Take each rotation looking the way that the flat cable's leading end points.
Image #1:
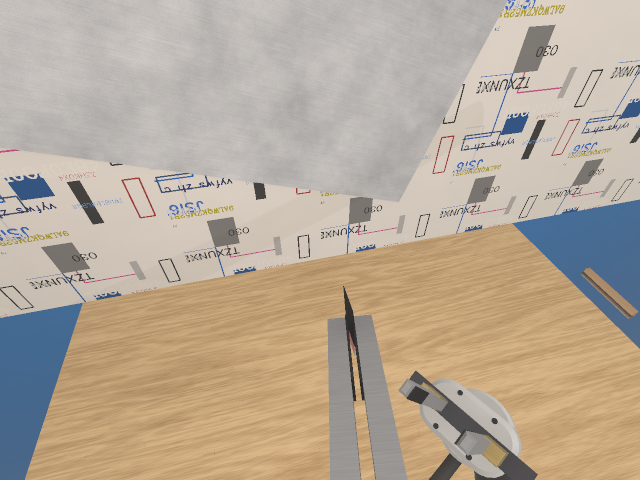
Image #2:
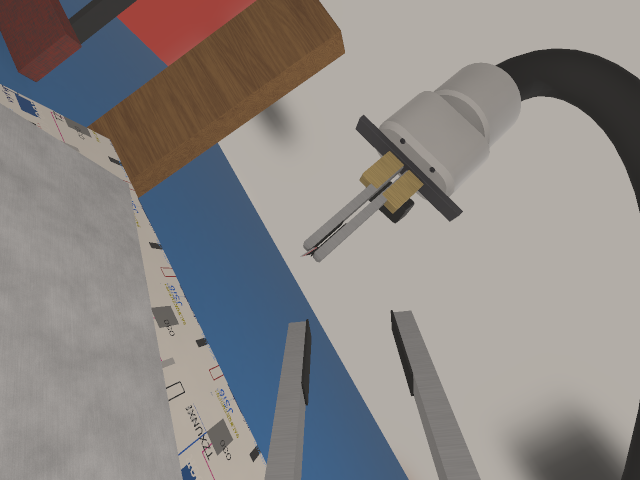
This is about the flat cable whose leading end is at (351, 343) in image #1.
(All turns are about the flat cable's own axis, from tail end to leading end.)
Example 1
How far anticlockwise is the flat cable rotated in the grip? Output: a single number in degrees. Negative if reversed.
12

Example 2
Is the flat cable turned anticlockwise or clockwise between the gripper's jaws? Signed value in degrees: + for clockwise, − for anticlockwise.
-12
